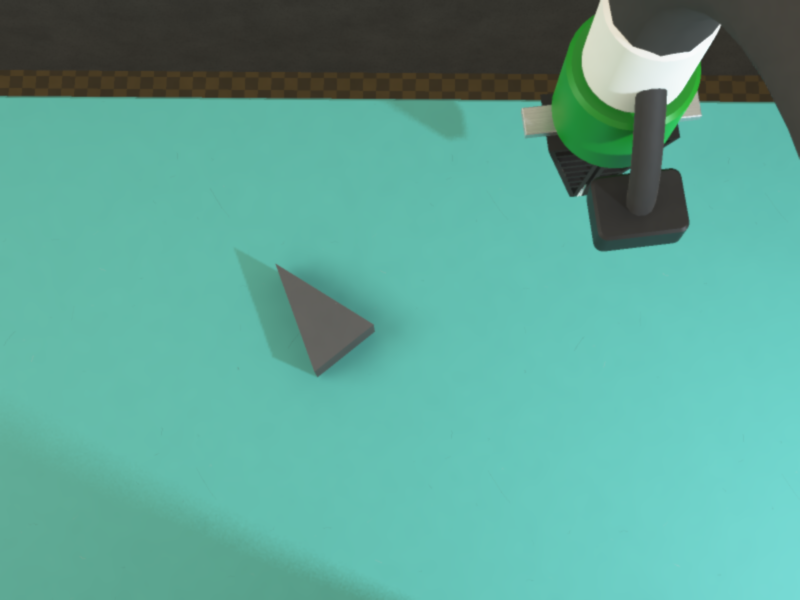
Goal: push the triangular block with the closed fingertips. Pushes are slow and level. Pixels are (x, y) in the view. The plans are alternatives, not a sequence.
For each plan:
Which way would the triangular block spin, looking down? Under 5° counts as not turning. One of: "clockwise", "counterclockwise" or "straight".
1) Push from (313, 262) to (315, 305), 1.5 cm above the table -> counterclockwise
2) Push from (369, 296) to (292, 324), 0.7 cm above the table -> counterclockwise
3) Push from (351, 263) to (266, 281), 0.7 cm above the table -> counterclockwise
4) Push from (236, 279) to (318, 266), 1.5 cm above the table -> clockwise
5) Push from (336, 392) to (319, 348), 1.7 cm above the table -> clockwise
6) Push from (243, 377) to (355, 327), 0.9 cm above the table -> counterclockwise
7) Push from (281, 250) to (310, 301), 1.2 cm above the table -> counterclockwise
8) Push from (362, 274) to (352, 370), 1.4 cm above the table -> clockwise
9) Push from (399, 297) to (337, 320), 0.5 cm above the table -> clockwise
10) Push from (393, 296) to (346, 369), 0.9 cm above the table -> clockwise
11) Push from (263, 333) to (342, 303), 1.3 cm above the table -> clockwise
